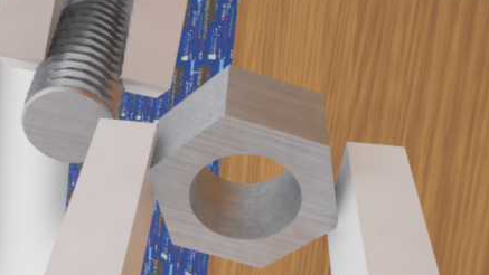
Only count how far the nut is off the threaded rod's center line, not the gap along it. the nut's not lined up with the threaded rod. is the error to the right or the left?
to the right
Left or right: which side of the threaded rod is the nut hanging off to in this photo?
right
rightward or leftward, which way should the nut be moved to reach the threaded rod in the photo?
leftward
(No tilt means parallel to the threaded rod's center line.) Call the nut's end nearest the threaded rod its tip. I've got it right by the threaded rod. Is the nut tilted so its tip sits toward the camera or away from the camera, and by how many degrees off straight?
Tip away from the camera, 2.2°
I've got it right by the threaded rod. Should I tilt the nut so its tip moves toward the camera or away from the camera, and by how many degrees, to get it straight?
Tip toward the camera, 2.2°
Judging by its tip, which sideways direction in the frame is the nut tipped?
Right
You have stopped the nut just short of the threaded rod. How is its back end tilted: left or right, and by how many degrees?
Left, 4.6°
